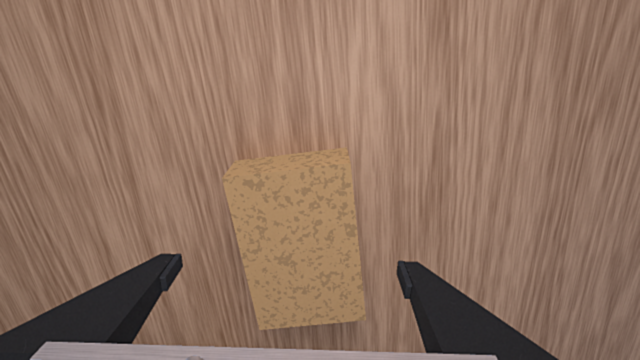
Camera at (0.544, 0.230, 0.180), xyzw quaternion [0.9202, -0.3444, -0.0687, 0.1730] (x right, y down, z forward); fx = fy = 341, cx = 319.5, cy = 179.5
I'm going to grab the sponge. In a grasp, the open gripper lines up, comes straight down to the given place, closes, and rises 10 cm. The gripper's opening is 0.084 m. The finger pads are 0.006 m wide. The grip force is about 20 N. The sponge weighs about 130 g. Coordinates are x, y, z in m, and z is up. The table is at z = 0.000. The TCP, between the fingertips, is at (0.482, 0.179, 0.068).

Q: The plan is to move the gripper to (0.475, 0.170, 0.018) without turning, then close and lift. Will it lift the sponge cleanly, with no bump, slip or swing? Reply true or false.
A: true

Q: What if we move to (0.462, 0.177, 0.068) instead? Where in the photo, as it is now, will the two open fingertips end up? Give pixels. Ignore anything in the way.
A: (153, 290) and (359, 296)
